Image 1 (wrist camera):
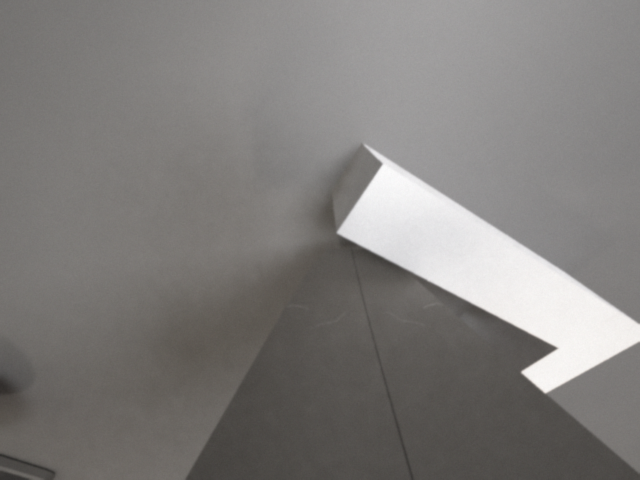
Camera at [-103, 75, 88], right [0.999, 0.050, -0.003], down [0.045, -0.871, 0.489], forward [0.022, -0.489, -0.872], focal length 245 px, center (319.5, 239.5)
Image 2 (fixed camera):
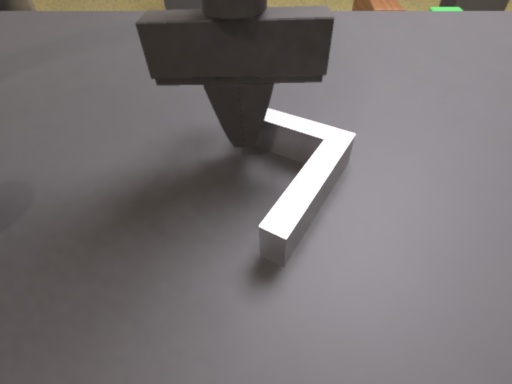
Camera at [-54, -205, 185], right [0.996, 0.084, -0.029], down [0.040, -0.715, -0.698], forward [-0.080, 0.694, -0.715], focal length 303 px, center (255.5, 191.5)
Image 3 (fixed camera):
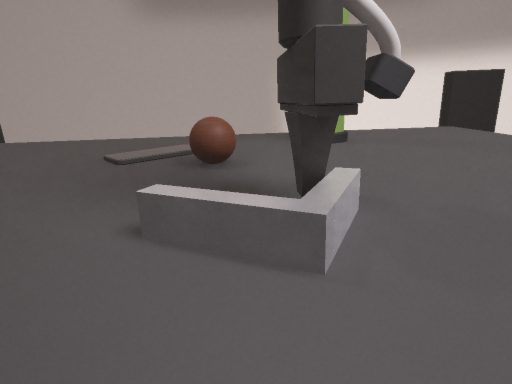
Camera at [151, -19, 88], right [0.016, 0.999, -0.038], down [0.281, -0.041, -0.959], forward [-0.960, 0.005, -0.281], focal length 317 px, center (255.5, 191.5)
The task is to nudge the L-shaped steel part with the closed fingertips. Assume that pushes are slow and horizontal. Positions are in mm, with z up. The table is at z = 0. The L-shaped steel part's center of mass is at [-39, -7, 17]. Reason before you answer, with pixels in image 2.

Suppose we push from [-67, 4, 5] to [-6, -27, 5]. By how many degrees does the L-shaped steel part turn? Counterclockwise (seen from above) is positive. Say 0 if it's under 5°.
Center of mass: [298, 163]
Path: [266, 164] to [338, 191]
Looking along the push, its line passes 2 mm right of the center of mass.
That leaves almost no lever to turn it.
Answer: 0
